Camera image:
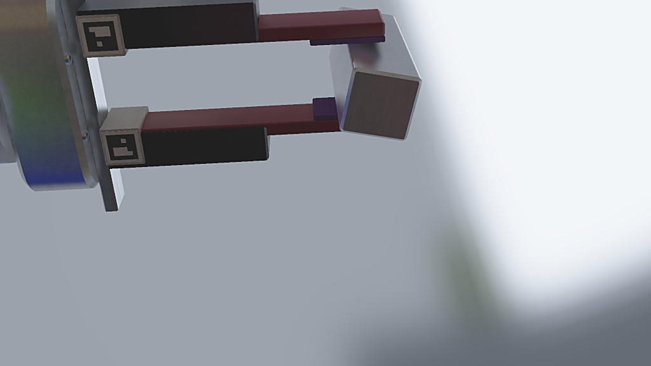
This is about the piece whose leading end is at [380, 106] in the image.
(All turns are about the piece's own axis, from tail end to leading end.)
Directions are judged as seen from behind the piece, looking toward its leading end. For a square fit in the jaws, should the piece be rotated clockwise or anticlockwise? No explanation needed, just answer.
Clockwise

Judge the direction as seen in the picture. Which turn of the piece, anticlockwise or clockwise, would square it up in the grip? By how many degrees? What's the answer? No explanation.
13° anticlockwise

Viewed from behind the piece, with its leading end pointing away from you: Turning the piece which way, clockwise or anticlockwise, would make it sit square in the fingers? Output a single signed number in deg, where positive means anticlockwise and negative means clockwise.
-13
